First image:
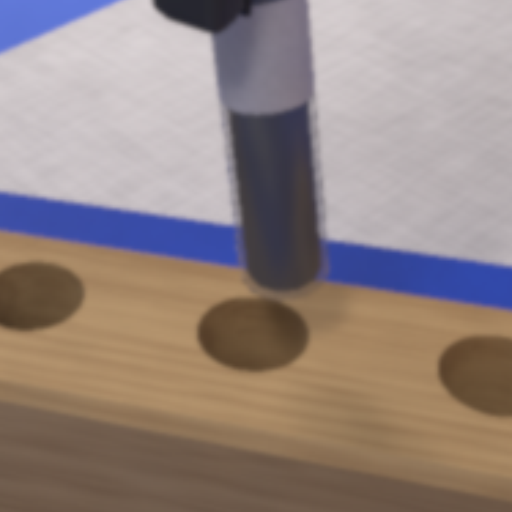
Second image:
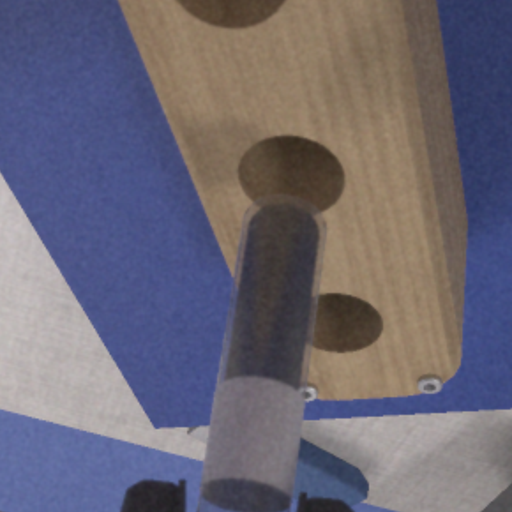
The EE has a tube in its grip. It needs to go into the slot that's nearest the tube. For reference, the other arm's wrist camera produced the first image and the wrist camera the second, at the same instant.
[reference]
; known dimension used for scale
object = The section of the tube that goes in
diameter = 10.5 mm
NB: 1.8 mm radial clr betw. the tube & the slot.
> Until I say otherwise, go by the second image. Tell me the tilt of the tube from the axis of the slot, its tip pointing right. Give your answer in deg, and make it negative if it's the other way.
0
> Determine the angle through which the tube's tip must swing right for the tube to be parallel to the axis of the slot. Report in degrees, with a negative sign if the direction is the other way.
0
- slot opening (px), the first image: (252, 332)
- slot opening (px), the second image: (291, 178)
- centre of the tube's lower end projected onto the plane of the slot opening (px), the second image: (294, 153)
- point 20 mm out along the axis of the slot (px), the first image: (256, 204)
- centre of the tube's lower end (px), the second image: (285, 218)
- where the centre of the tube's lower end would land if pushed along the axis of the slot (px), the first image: (282, 345)
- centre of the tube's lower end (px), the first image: (285, 277)
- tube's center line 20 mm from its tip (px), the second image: (265, 362)
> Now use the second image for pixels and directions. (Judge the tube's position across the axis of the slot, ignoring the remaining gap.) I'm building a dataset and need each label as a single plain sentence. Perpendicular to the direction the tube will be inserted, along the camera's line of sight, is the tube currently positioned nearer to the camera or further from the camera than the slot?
It is positioned nearer to the camera.
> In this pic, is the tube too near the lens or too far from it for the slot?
Too near
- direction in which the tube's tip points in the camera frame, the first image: [0.16, 0.86, 0.49]
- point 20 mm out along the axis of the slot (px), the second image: (274, 298)
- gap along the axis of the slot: 11.0 mm
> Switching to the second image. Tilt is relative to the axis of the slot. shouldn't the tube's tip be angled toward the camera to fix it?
no
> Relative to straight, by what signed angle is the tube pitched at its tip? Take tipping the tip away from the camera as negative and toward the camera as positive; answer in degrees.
+8°
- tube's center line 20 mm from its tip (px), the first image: (270, 130)
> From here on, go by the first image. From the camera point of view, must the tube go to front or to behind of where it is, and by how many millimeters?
To behind, 2.1 mm
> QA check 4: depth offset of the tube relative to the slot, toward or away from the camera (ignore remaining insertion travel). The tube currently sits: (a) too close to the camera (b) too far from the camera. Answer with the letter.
a
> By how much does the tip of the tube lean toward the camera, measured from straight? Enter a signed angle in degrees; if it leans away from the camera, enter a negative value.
4°
